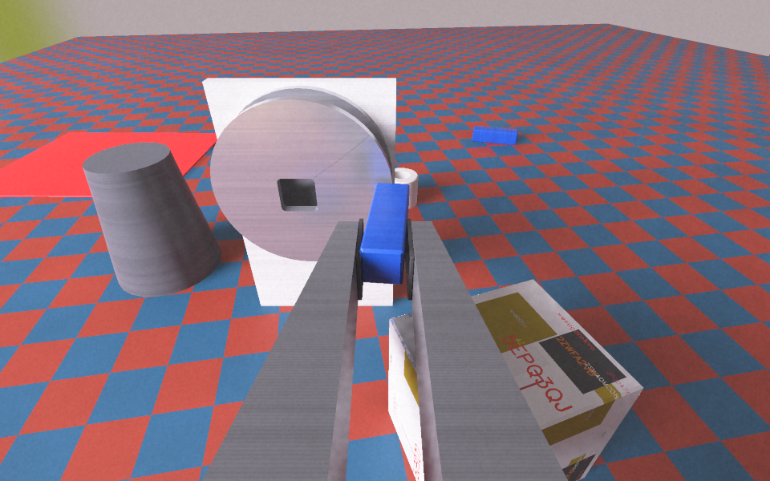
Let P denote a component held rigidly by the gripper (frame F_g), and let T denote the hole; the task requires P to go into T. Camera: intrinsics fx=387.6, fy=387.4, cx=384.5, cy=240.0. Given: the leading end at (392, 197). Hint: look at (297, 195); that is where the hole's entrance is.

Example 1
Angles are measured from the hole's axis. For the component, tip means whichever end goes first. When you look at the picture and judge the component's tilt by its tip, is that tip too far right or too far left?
The tip is too far right.
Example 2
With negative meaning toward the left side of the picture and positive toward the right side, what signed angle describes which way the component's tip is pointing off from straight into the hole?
+5°
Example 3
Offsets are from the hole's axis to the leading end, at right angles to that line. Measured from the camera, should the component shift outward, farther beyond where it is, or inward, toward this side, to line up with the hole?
Outward
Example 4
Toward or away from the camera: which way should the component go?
Away from the camera
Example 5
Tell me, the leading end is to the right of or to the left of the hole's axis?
right
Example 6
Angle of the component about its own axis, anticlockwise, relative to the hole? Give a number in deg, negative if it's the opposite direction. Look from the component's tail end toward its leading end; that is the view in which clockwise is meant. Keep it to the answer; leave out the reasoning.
0
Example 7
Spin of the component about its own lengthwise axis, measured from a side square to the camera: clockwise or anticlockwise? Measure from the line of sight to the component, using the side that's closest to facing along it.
anticlockwise
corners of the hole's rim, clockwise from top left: (276, 178), (314, 178), (318, 211), (282, 211)
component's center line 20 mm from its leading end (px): (387, 232)
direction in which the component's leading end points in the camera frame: [0.09, -0.56, 0.83]
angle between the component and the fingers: 5 degrees
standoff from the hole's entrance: 2 mm
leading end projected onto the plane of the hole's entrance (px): (392, 194)
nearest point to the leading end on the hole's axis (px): (296, 198)
